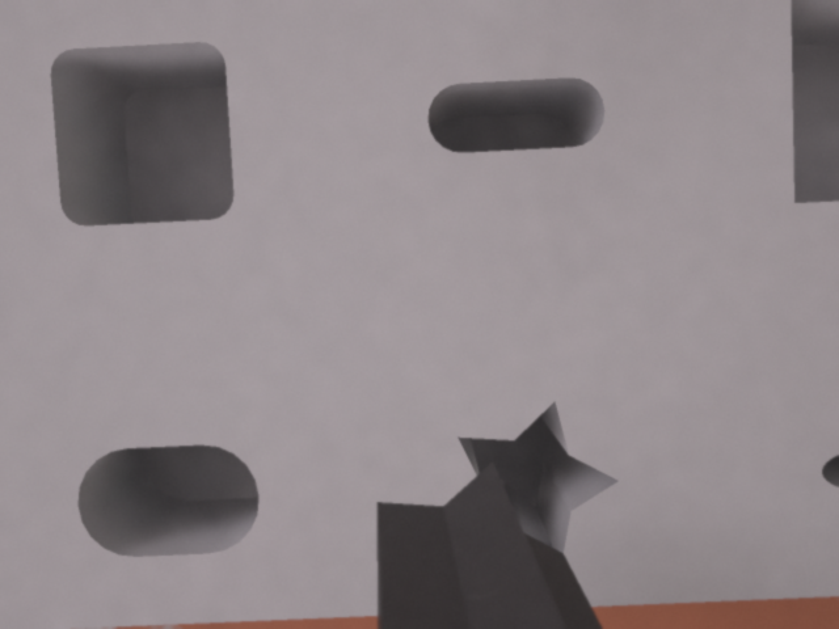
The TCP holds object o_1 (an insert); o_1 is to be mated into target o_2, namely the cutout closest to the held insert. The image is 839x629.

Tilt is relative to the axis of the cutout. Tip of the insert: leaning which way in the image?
Left
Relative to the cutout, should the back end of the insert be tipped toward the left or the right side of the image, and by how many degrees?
Toward the left side, 2 degrees
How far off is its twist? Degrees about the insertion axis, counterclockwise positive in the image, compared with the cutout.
-2
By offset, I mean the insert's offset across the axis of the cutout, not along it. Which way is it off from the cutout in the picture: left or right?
Left
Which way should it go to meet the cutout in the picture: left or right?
Right
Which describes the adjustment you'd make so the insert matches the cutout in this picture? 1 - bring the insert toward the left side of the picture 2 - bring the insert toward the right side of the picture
2
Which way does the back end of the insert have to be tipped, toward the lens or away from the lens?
Toward the lens
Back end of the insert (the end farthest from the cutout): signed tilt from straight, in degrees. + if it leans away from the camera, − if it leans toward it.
5°
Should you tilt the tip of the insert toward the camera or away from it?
away
